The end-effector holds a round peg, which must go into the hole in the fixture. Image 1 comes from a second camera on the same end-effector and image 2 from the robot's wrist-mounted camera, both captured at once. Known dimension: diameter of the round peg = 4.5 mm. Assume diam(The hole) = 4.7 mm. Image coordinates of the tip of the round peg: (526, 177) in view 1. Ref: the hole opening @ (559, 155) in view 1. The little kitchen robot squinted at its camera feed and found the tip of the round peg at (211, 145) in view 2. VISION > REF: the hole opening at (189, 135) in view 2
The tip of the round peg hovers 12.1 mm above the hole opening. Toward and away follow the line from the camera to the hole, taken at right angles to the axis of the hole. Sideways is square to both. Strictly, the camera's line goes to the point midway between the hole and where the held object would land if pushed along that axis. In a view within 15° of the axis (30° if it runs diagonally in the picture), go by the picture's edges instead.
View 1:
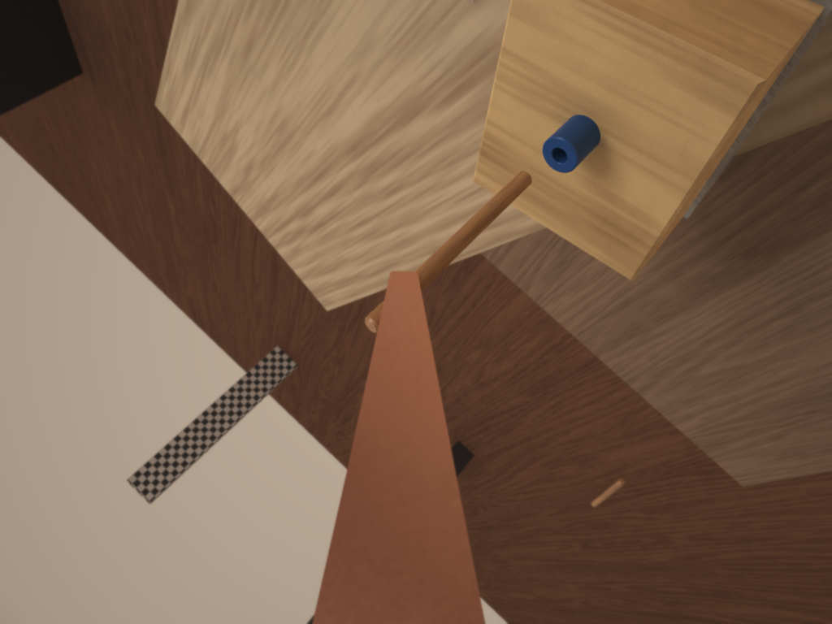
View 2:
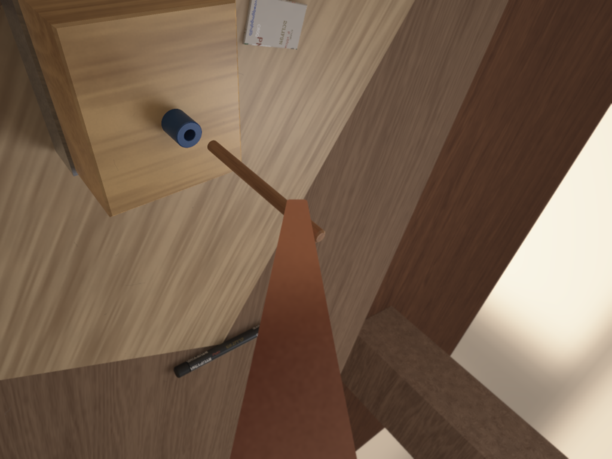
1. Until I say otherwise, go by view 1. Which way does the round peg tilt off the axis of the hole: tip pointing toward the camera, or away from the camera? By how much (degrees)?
0°
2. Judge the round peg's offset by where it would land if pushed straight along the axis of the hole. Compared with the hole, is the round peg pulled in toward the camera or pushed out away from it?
Pushed out
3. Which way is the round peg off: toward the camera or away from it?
Away from the camera, 1.8 mm.
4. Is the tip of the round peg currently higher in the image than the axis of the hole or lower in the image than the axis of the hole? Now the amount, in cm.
higher, 0.21 cm
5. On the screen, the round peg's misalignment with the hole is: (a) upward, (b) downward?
(a) upward
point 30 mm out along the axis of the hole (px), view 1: (496, 217)
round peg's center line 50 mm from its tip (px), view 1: (405, 293)
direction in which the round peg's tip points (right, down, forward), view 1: [0.63, -0.63, 0.45]
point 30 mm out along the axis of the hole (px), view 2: (232, 172)
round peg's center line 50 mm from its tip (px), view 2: (295, 216)
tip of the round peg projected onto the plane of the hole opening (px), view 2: (195, 131)
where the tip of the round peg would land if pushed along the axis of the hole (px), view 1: (550, 153)
